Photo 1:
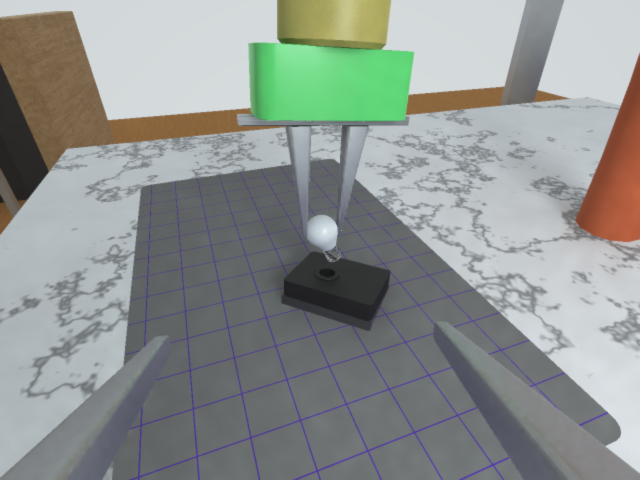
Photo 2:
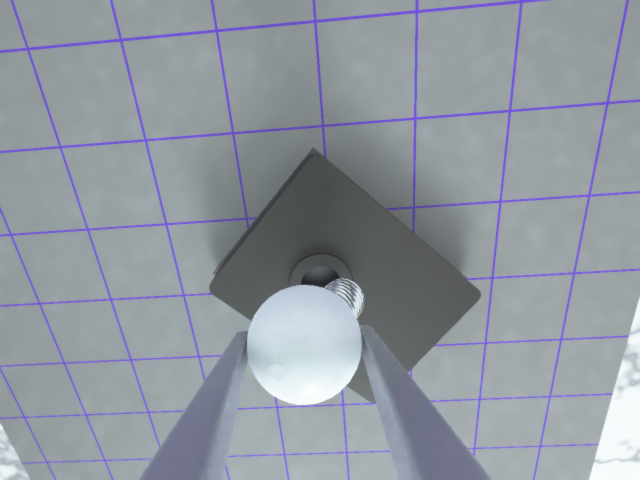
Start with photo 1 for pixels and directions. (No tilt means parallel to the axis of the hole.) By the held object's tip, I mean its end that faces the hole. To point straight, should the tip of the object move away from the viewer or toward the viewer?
toward
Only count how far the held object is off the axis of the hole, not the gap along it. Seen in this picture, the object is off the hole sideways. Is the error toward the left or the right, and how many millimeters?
Toward the right, 5.1 mm
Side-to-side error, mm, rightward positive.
5.1 mm
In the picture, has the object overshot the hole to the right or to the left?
It has overshot to the right.
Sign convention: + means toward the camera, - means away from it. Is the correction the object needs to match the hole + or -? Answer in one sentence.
The correction is +.
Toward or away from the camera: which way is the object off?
Away from the camera
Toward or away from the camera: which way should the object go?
Toward the camera
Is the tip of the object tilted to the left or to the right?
The tip is tilted to the right.
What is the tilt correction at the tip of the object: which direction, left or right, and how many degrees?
Left, 25°
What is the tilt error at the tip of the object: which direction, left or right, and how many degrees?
Right, 25°
